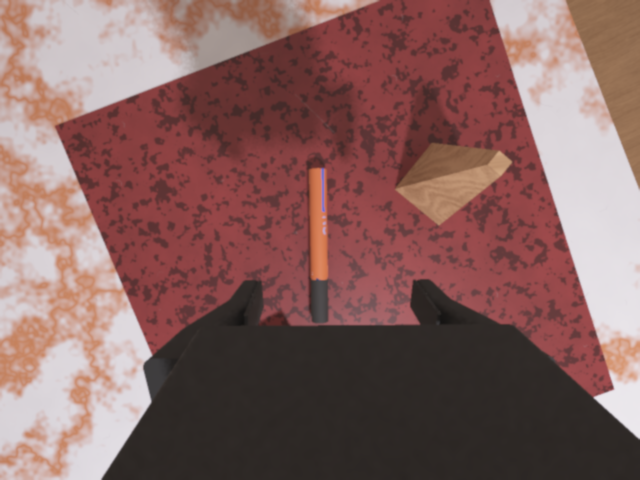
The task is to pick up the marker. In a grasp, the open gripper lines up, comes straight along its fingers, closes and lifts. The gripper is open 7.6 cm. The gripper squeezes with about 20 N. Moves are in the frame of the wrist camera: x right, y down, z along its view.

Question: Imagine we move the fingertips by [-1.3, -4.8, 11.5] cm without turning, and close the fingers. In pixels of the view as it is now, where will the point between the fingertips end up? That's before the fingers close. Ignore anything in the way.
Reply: [315, 218]

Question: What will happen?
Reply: It's held firmly, and lifts cleanly.
